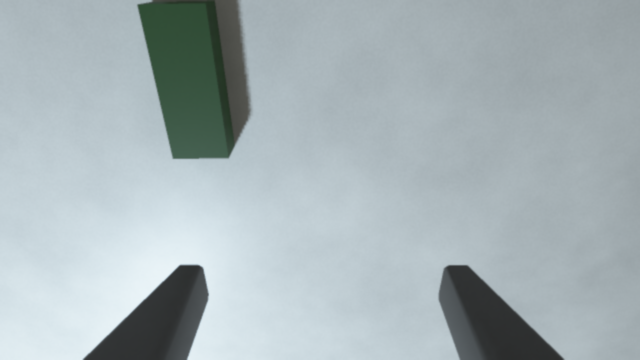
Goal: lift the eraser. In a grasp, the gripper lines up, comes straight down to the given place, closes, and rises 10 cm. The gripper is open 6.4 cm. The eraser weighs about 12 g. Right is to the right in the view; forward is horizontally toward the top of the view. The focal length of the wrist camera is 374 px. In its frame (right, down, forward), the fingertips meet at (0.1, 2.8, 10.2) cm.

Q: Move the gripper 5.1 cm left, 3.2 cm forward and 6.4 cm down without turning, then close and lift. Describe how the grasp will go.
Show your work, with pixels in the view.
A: Open fingertips: (105, 96) and (273, 96)
Their height above the table: 0.8 cm
Way in: clear.
The fingers overlap it by 0.4 cm from their tips.
Width at the pads: 2.1 cm
Once gripped, the pads press on it head-on.
Weight: about 12 g
Center of mass: (192, 84), 0.4 cm horizontally from the middle of where it's gripped
The pads can hold that.
Answer: It's held firmly, and lifts cleanly.

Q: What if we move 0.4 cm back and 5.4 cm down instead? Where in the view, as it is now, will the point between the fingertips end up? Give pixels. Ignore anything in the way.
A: (323, 190)
